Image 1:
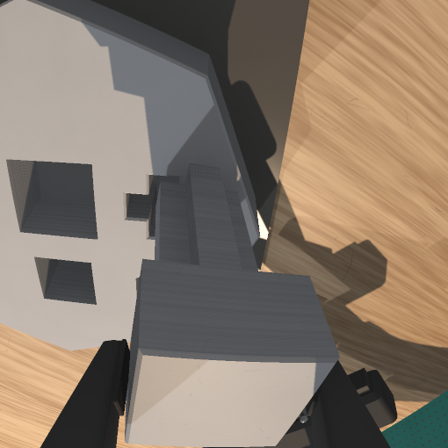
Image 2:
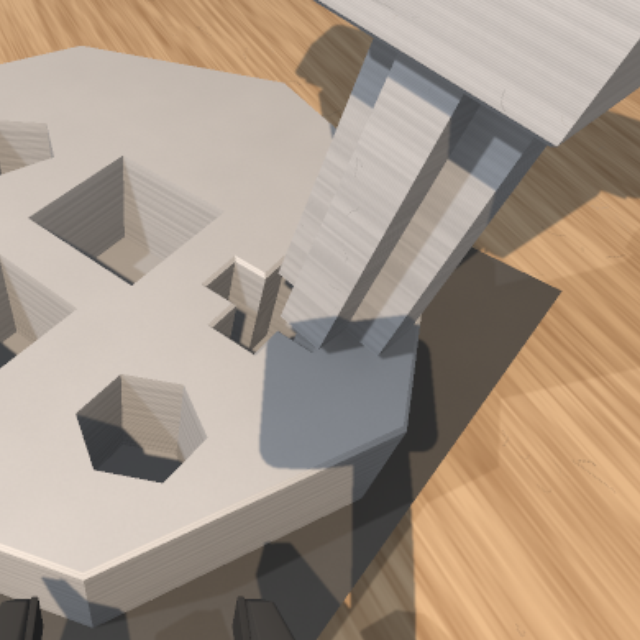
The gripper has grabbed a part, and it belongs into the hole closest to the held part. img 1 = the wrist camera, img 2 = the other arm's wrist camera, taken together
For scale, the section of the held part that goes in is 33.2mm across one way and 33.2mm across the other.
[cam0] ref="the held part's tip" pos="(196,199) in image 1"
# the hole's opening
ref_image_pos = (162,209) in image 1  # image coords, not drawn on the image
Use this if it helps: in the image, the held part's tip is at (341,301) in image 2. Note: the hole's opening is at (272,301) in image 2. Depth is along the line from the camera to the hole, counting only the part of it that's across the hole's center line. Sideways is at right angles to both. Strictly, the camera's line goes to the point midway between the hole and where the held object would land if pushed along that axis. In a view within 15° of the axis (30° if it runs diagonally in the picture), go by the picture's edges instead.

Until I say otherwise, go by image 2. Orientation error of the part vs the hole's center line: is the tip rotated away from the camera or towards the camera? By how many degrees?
1° away
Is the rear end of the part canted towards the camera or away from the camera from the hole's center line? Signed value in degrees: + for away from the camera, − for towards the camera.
-1
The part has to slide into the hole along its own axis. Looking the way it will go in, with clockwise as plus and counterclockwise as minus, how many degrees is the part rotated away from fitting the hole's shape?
+8°
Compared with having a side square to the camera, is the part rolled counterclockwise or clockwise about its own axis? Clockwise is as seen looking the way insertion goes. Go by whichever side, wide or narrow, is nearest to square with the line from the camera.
Clockwise
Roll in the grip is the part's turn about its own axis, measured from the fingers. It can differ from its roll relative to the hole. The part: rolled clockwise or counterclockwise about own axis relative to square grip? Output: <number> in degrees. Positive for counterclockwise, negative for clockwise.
-13
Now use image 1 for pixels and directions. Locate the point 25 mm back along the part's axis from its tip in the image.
(200,234)
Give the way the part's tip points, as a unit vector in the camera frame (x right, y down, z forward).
[-0.10, -0.55, 0.83]
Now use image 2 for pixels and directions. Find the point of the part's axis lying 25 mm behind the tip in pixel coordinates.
(382,228)
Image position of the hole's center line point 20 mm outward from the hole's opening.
(287,243)
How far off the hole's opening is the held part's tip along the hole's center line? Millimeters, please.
3.3 mm
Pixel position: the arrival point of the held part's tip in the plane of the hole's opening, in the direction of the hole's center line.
(338,310)
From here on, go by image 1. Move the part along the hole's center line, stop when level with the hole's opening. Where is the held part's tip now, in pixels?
(196,194)
